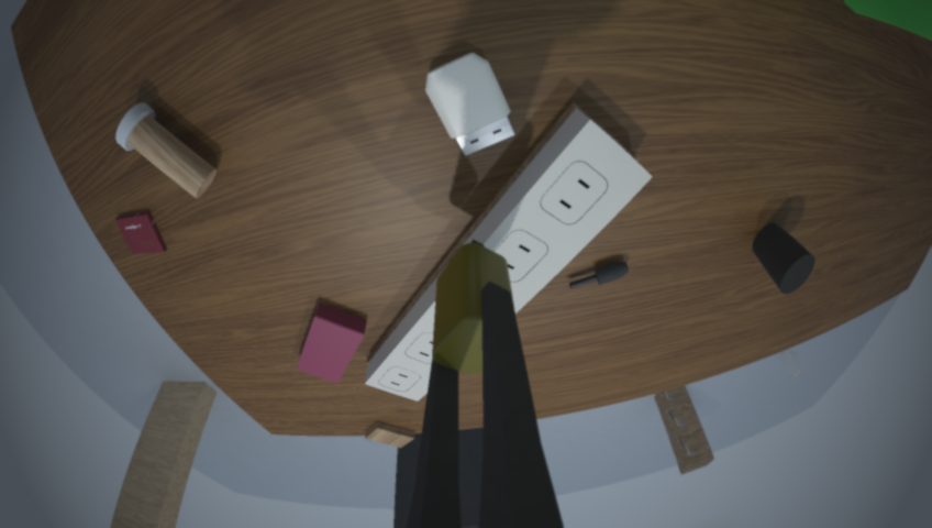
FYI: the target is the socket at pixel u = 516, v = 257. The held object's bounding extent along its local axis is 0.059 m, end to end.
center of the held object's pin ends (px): (470, 251)
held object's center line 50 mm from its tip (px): (473, 331)
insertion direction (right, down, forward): [-0.04, -0.63, 0.77]
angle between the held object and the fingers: 1.9°
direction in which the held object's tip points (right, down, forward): [-0.02, -0.63, 0.78]
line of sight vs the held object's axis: 36.6°
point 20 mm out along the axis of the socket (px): (522, 284)
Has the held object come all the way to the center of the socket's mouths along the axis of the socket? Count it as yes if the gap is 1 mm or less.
yes
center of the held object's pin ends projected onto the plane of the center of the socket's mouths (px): (470, 251)
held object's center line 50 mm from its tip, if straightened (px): (476, 332)
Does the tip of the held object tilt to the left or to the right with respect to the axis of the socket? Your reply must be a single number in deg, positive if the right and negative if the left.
1.2
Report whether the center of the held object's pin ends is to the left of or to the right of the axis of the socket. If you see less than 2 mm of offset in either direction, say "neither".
left
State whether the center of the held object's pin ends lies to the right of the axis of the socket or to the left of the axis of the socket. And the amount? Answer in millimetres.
left, 21.6 mm
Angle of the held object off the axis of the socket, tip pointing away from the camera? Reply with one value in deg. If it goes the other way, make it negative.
0.6
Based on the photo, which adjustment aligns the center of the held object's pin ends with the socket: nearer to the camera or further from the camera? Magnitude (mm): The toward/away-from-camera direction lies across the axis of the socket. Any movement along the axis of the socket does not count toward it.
further, 7.9 mm
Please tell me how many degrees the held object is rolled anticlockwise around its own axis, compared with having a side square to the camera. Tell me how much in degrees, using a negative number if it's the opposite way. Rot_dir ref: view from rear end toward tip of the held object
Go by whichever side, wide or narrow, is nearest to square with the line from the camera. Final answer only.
-34.1
